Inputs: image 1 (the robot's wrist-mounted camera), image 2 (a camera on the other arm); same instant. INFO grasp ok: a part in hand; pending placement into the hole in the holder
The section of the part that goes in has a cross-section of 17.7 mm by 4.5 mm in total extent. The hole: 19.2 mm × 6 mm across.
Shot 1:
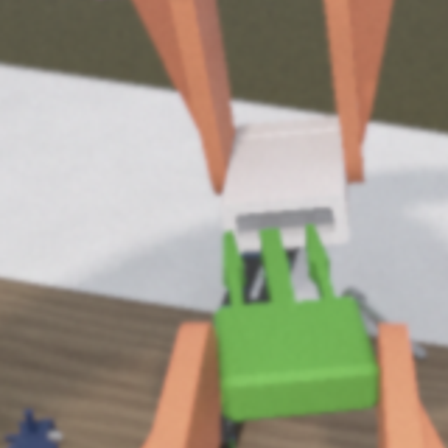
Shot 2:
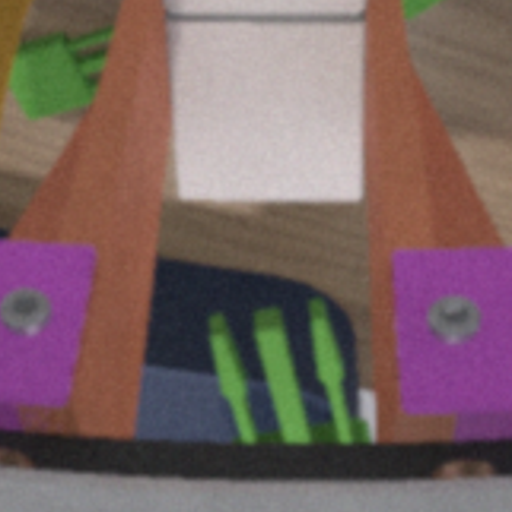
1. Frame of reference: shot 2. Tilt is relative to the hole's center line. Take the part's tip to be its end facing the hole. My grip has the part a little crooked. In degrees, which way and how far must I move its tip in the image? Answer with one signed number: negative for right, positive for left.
-9°
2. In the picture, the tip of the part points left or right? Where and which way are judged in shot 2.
left
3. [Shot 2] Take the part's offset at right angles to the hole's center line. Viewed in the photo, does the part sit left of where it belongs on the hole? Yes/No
Yes
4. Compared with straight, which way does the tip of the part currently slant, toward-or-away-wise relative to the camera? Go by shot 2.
Away from the camera
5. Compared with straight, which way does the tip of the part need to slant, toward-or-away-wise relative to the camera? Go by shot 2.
Toward the camera
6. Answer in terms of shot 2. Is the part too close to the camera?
Yes.
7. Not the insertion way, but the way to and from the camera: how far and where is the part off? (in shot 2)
8.7 mm too close to the camera
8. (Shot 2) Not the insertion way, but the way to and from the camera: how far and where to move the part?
8.7 mm farther from the camera
